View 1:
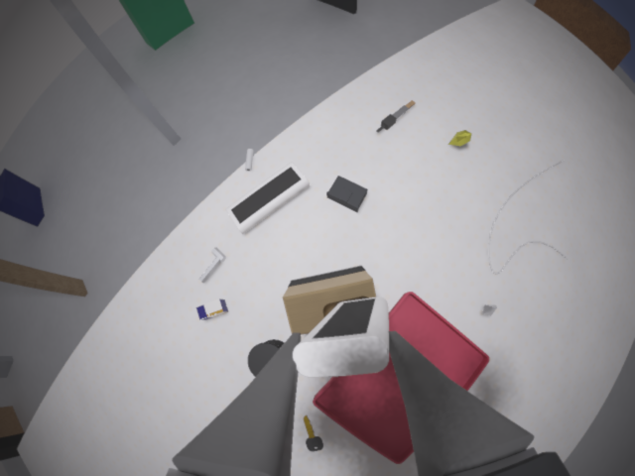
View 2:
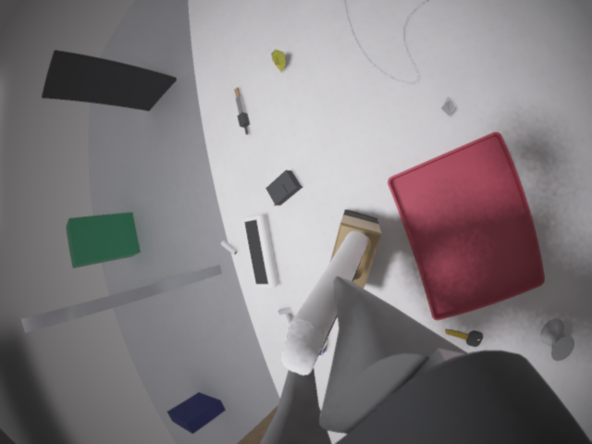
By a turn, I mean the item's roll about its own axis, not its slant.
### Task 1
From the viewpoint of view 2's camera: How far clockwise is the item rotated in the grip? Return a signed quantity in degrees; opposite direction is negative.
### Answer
-9

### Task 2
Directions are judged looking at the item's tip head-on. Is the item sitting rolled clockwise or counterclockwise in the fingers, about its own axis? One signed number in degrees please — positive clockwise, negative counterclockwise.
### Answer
9

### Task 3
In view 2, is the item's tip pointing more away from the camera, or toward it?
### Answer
away

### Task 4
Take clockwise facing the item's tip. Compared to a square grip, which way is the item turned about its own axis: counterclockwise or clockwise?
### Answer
clockwise

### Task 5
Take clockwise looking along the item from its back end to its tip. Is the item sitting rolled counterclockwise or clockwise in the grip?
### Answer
counterclockwise
